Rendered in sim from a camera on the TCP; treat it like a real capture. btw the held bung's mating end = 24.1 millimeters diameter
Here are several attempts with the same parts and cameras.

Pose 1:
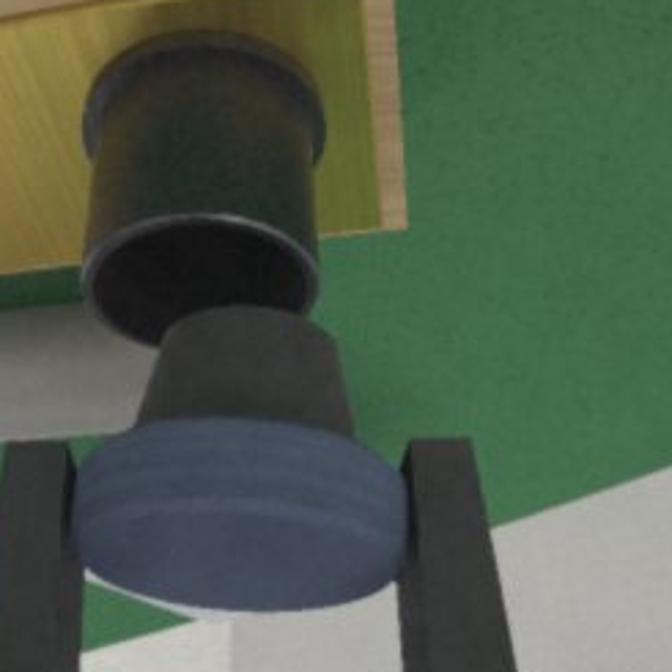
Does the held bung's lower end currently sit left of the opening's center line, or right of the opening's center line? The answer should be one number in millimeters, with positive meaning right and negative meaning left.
6

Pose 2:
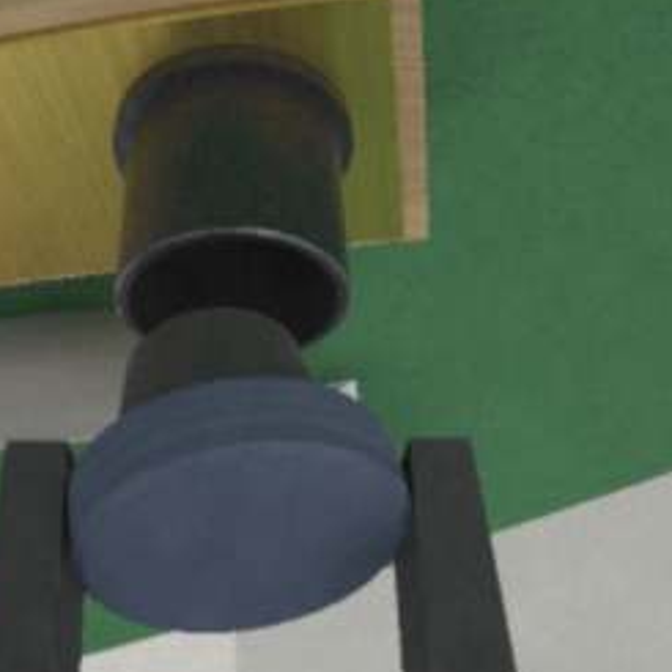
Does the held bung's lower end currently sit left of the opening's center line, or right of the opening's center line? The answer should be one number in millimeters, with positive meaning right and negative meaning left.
-2

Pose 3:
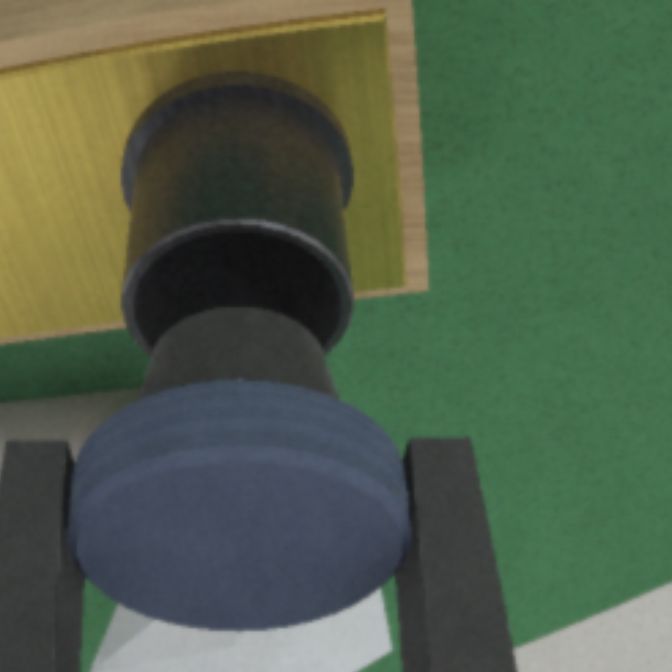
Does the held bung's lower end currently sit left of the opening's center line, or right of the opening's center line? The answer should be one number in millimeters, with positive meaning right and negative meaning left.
0

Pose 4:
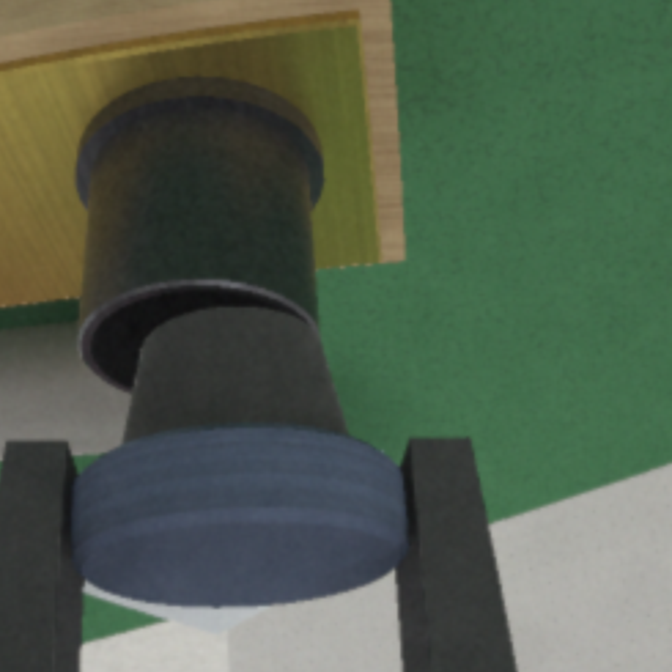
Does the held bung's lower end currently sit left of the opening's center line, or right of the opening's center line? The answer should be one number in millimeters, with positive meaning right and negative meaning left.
4

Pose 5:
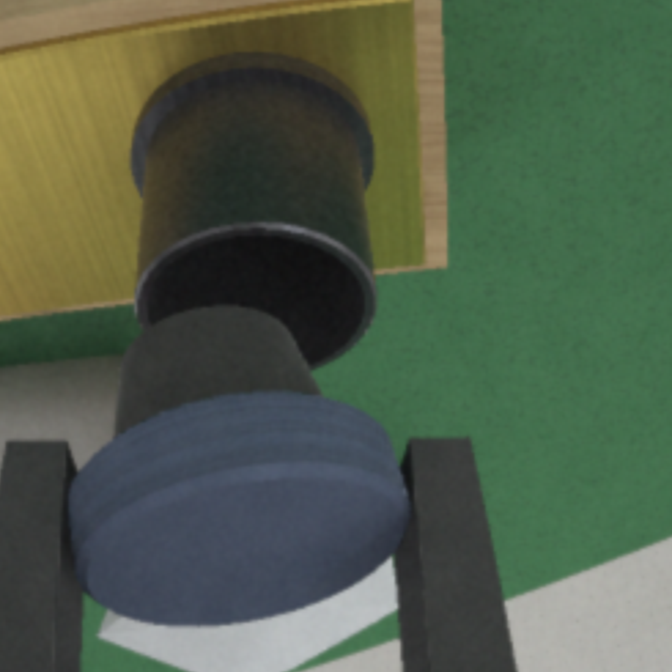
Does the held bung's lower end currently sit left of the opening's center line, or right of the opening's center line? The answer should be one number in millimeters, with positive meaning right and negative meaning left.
-5
